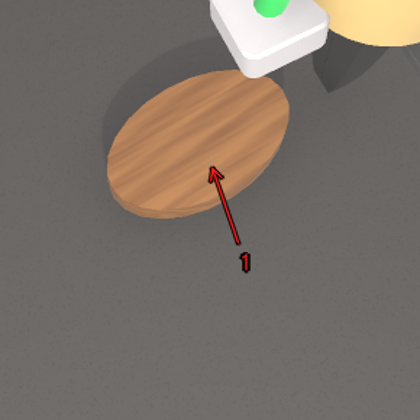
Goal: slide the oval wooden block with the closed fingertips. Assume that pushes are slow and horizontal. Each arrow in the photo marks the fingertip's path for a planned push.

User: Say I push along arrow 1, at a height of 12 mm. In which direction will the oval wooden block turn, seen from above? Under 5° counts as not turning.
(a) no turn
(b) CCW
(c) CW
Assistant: a
